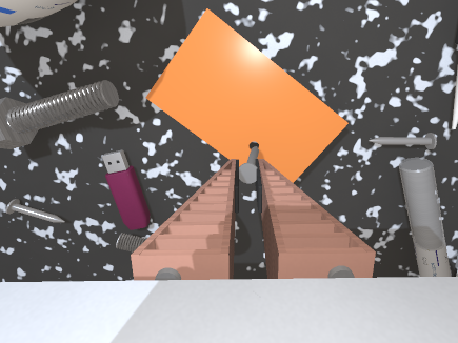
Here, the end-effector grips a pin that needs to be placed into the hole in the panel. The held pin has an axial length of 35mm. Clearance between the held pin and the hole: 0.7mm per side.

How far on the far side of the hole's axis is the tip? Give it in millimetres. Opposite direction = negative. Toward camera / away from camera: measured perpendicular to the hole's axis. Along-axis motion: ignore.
0.1
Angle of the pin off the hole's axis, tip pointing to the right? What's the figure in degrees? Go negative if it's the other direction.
5.7
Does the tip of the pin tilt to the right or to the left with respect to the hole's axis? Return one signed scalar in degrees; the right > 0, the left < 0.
5.7
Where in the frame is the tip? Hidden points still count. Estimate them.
(256, 146)
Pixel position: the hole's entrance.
(254, 146)
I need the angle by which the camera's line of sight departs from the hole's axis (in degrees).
20.0 deg
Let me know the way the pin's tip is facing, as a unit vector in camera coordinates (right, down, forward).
[0.14, -0.26, 0.96]
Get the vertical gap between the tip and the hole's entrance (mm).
0.2 mm
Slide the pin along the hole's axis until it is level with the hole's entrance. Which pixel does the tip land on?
(256, 146)
